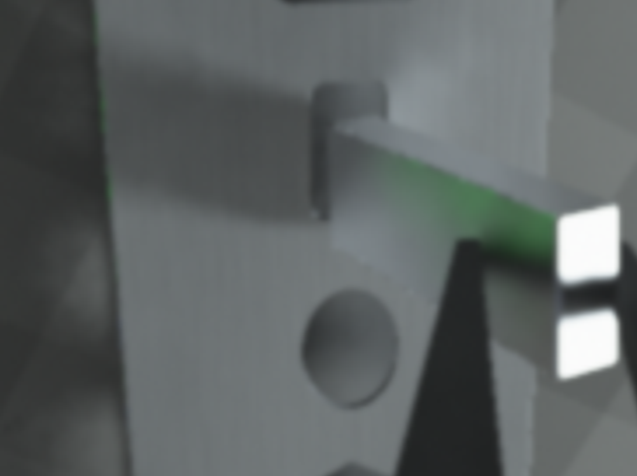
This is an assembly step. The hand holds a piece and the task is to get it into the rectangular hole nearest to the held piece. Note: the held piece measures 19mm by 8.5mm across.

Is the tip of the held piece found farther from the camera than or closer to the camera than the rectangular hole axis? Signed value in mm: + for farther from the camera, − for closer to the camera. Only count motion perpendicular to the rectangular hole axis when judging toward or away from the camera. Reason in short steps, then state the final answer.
Tip at [353, 180], rectangular hole at [348, 151]
Gap along the axis ≈ 2.4 mm
Pushed straight in, it lands at [351, 174]
Its miss has a component of 22.8 px farther from the camera
Scale that way ≈ 6.13 px/mm
Offset = 22.8 / 6.13 = 3.7 mm
Final answer: 3.7

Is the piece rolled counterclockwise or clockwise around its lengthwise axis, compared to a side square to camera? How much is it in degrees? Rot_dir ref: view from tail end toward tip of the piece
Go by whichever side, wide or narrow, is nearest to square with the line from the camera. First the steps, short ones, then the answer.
Across its tip, its midline runs from [351, 122] to [355, 236]
Square to the camera, that would run from [379, 126] to [327, 233]
So it's rolled about 32° counterclockwise
Final answer: counterclockwise, 32 degrees

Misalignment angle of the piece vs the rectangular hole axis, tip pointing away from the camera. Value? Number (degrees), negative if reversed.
1

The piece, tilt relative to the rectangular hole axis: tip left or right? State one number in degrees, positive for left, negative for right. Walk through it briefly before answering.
Tip at [353, 180]
50 mm back along its center line: [550, 274]
If it were straight, that would be at [403, 343]
The difference has a component of 163.2 px right
At about 8.9 px/mm, that's 163.2 / 8.9 = 18.3 mm
Its tail end leans asin(18.3 / 50) = 21° that way, so its tip points left
Final answer: 21

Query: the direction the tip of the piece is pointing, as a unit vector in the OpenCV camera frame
[-0.52, -0.18, 0.83]

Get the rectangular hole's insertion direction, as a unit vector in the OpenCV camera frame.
[-0.19, -0.32, 0.93]

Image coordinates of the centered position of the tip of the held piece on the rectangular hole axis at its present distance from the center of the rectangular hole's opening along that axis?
[350, 156]

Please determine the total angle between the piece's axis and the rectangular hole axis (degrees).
22 degrees
